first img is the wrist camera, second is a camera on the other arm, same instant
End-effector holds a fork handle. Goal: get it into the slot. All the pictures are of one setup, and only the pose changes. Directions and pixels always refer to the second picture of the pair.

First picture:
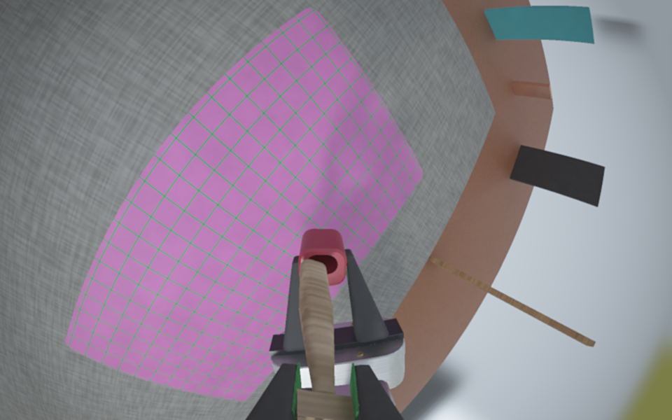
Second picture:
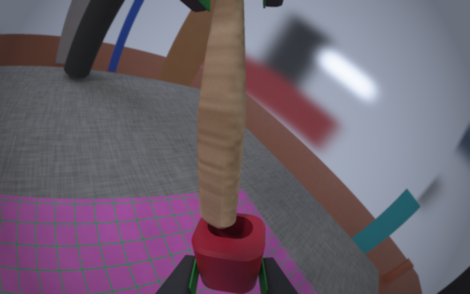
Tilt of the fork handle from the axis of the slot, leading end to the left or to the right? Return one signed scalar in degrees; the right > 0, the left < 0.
-3
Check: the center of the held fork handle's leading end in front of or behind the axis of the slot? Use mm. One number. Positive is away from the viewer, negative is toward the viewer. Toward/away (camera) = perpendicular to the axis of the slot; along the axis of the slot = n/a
1.5
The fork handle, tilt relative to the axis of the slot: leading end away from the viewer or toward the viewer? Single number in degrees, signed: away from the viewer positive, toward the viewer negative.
1
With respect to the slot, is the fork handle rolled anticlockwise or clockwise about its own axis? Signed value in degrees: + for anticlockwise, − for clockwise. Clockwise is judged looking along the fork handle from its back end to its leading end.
-20
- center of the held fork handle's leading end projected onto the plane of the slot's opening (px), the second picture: [217, 223]

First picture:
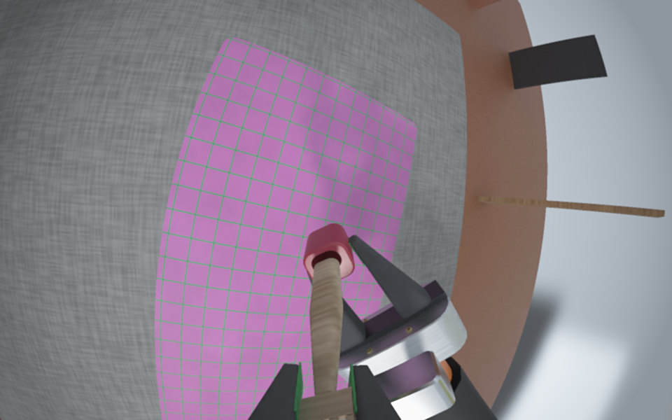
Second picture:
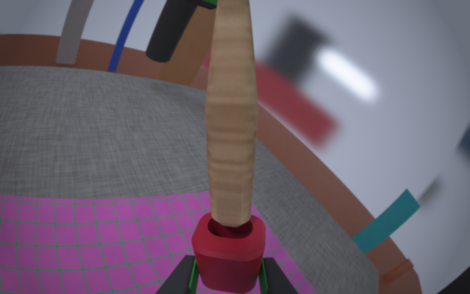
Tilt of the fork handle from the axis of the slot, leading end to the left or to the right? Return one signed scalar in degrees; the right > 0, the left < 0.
0
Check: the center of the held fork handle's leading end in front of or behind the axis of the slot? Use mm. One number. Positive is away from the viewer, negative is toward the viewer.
-0.1
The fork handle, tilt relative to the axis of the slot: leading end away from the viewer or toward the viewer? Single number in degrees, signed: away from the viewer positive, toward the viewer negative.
0
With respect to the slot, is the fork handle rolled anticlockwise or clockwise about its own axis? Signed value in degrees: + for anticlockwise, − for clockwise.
0
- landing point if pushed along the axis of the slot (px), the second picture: [230, 226]

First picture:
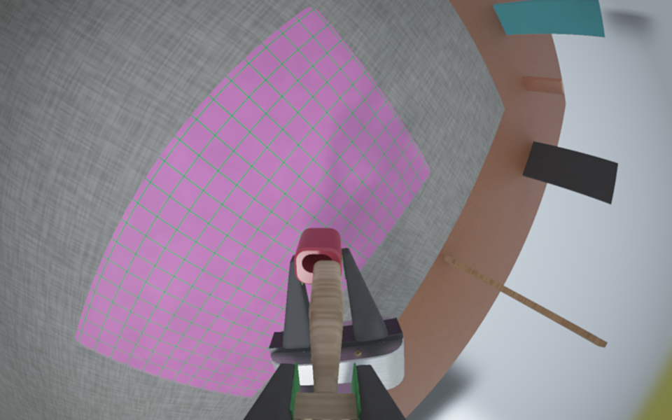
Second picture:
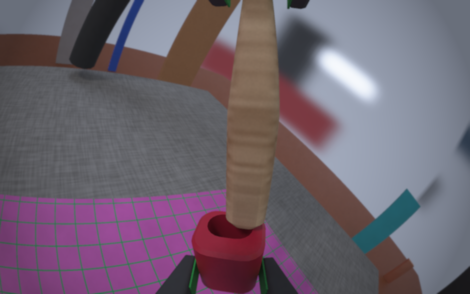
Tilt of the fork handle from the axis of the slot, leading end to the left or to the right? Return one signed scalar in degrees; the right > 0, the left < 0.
-1
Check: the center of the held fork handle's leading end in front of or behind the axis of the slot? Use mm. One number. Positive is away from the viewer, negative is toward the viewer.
-0.3
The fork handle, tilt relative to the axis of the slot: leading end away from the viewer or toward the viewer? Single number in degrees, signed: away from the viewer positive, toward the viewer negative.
0
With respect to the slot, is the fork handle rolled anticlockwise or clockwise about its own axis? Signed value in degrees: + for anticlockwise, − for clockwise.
-1
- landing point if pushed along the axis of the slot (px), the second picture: [244, 227]

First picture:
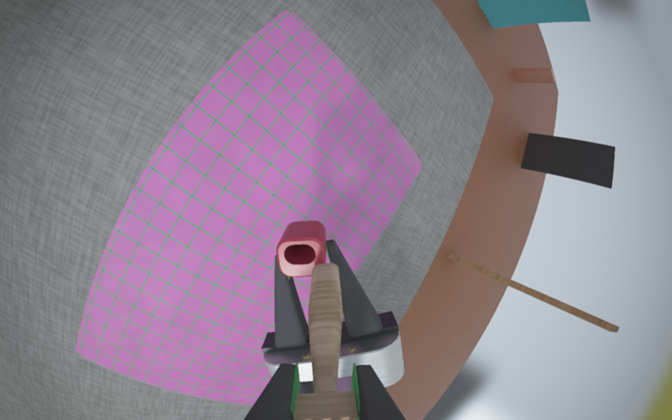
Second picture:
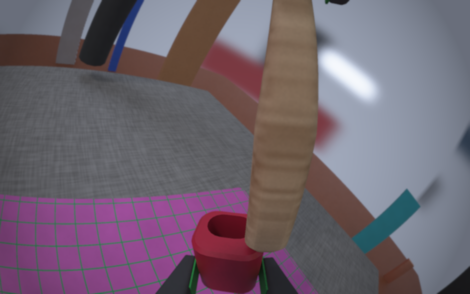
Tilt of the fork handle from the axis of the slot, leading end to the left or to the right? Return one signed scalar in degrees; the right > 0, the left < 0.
-1
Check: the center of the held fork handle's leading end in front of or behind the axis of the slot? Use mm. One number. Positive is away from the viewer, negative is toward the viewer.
-10.0
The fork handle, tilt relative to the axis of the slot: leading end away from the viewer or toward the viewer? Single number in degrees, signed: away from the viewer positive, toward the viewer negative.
0
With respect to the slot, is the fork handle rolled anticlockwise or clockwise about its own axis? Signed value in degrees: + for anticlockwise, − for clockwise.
3
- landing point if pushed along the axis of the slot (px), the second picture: [264, 246]

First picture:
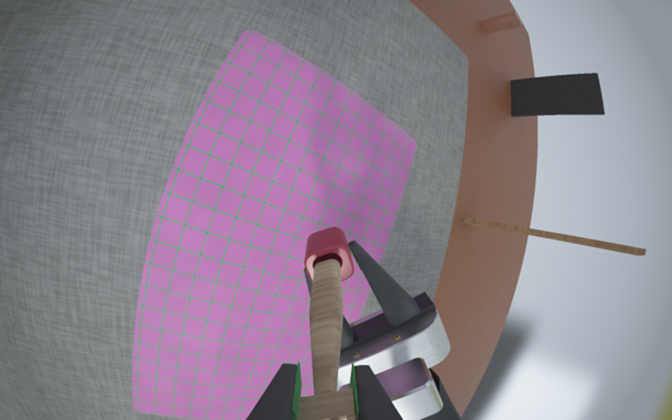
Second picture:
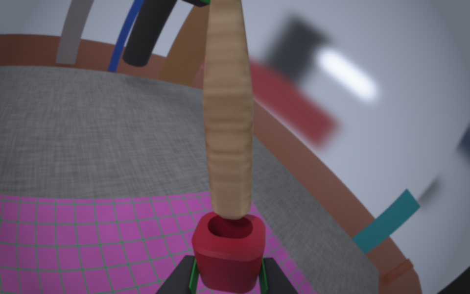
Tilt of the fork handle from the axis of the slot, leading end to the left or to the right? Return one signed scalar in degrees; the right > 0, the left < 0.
2
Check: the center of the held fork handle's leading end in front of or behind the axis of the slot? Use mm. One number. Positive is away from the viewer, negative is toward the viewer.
1.9
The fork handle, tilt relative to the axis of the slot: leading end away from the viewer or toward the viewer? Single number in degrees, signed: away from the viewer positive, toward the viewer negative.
0
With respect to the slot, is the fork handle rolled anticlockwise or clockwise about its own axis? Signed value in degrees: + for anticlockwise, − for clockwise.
1
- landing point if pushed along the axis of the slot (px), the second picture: [231, 222]
